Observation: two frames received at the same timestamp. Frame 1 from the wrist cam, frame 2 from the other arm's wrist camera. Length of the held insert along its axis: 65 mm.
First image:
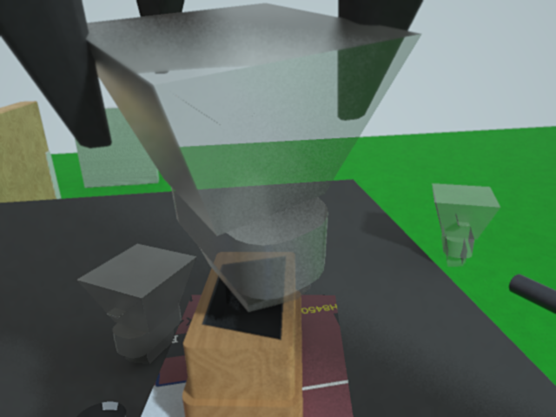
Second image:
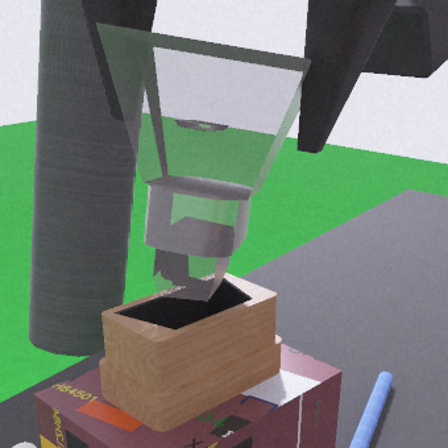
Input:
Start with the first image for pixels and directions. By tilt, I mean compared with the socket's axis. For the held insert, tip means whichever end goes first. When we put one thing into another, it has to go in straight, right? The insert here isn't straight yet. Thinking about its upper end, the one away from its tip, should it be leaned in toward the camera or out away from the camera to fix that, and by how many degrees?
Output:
Out away from the camera, 11.6 degrees.
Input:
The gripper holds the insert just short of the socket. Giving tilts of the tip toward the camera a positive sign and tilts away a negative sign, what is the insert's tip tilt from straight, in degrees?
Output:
-11.6°
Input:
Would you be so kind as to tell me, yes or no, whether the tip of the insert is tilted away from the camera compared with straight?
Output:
Yes
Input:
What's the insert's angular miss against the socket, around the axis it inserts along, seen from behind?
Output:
36.5 degrees counterclockwise
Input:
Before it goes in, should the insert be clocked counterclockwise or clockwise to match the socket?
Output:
clockwise
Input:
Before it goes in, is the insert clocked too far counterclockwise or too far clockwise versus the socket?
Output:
counterclockwise
